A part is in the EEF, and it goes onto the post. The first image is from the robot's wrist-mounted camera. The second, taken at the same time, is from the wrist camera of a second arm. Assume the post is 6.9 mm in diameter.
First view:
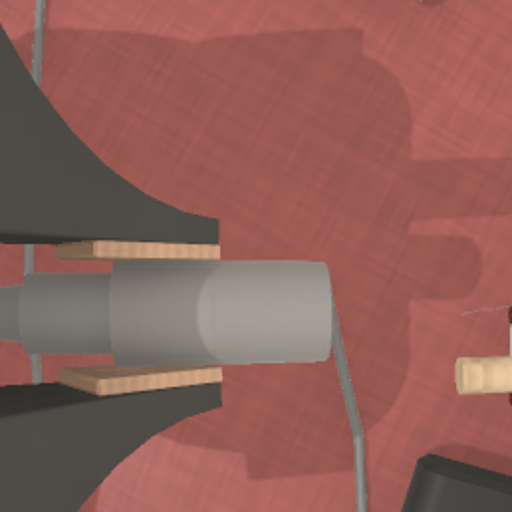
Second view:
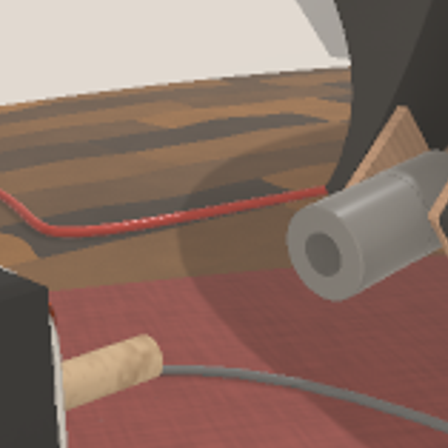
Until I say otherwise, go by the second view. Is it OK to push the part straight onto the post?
No. Tilt the part's rear end 7.0° down in the image and 3.4° farther from the camera, pivoting on its leading end. Shift the part 6 mm down in the image and 18 mm farther from the camera. Then slide it straight on.
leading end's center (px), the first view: (324, 311)
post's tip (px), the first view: (459, 376)
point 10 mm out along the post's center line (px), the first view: (406, 377)
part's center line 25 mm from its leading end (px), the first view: (168, 313)
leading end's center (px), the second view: (323, 254)
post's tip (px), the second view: (148, 356)
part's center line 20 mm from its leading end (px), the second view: (399, 216)
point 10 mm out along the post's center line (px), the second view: (196, 339)
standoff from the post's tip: 25 mm
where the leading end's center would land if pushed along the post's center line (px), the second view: (204, 291)
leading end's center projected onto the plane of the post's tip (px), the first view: (477, 310)
